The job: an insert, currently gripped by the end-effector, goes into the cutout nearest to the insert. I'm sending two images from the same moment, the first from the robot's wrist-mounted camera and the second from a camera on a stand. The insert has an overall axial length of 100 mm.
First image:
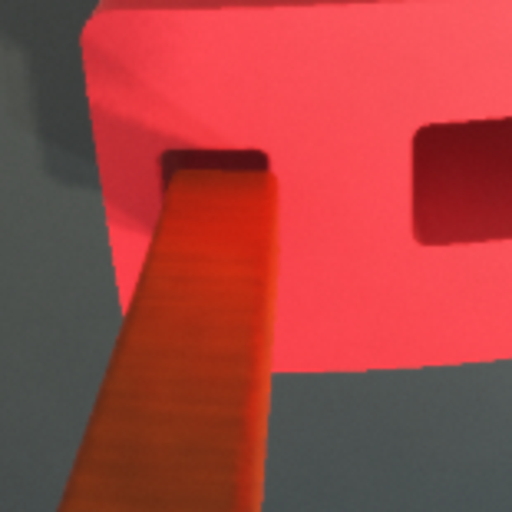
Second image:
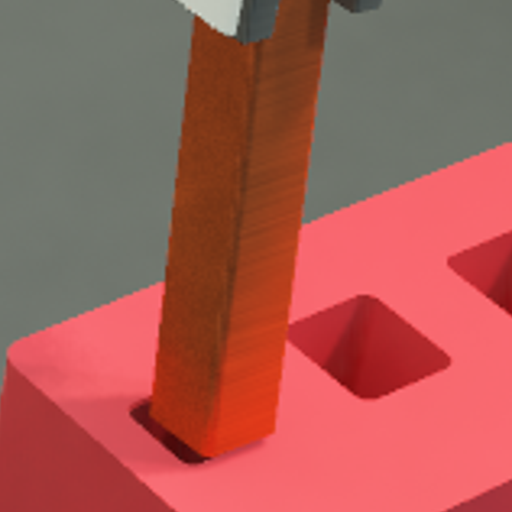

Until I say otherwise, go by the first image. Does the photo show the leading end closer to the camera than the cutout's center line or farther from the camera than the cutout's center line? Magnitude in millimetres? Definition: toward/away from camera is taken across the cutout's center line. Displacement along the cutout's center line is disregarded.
2.4 mm farther
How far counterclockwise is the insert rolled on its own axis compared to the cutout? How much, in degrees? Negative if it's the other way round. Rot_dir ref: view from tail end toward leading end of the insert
-2.1
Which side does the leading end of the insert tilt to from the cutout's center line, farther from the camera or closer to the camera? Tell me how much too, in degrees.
6.8° farther
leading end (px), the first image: (226, 215)
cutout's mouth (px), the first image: (217, 196)
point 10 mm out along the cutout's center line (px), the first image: (209, 235)
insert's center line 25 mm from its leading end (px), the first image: (208, 307)
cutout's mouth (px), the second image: (193, 421)
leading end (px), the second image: (211, 423)
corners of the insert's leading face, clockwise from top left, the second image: (144, 414), (216, 387), (279, 433), (206, 461)
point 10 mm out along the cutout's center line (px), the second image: (203, 372)
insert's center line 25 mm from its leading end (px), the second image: (227, 289)
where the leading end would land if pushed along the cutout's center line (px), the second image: (210, 429)
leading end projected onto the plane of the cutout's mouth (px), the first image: (226, 211)
